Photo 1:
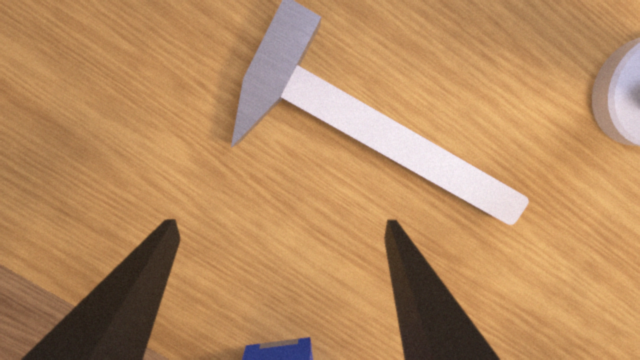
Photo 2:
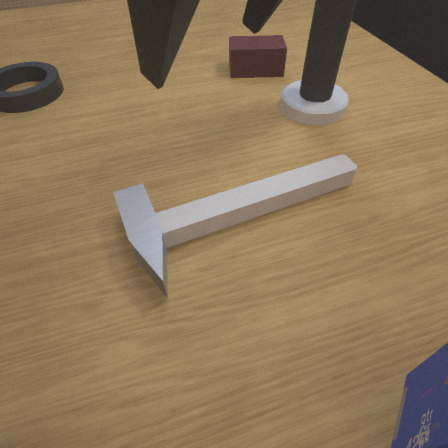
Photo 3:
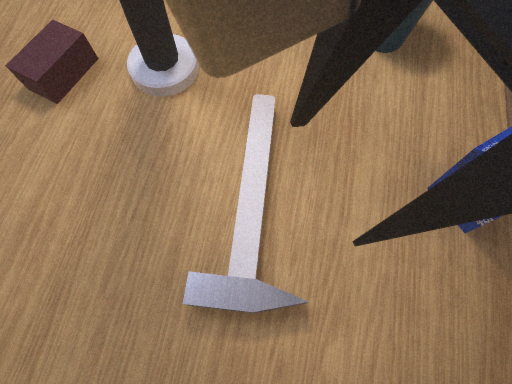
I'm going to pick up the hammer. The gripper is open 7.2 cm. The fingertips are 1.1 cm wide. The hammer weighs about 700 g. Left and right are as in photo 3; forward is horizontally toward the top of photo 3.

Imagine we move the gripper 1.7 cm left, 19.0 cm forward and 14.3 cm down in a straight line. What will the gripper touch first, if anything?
Nothing
